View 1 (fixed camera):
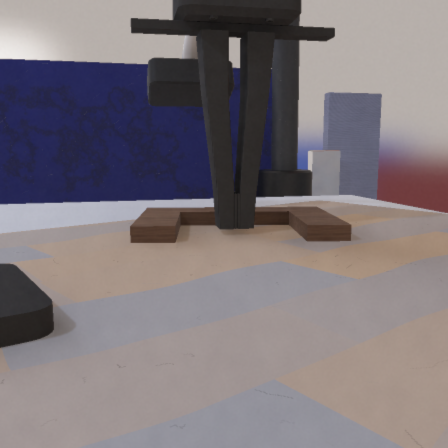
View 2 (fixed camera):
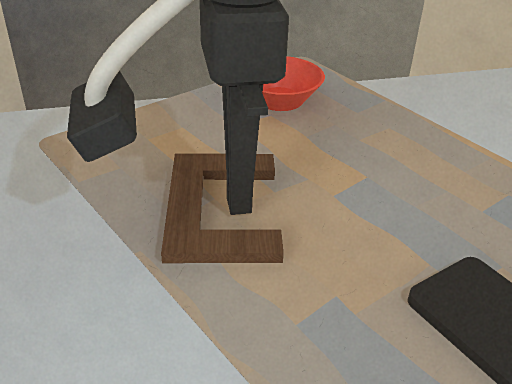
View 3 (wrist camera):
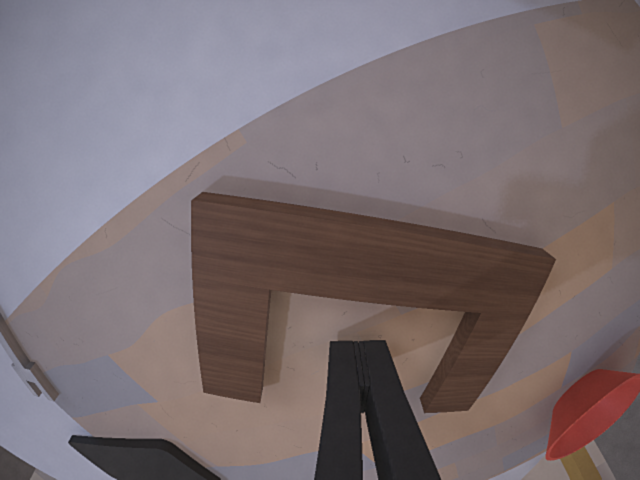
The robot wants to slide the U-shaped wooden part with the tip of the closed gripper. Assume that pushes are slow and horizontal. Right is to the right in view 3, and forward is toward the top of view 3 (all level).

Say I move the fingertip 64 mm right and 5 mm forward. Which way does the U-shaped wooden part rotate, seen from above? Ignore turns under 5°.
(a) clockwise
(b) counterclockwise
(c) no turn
b

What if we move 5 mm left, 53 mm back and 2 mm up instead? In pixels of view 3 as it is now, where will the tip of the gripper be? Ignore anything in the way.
[339, 426]
